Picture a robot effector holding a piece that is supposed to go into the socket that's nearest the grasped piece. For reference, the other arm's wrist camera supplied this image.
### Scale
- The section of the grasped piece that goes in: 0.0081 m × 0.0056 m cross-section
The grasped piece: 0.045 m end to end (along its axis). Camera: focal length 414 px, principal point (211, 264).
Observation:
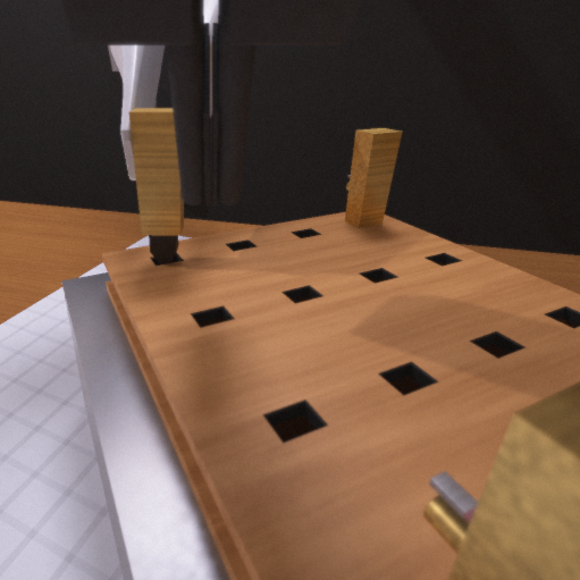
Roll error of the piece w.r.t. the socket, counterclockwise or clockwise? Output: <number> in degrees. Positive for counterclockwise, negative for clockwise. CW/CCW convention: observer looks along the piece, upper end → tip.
-27
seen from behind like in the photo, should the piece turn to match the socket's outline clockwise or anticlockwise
anticlockwise
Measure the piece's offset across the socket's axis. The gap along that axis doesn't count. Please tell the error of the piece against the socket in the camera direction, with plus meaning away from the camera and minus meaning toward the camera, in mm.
-2.5 mm
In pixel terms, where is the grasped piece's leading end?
(165, 262)
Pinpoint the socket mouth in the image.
(166, 259)
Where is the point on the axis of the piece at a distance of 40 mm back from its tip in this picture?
(157, 130)
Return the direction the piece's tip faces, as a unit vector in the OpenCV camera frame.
[0.00, 0.90, 0.44]
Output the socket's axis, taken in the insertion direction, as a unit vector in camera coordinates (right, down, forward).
[0.00, 0.90, 0.44]
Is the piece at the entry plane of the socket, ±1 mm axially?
yes
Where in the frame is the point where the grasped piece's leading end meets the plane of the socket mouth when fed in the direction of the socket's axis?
(165, 262)
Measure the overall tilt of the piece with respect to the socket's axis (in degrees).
0°
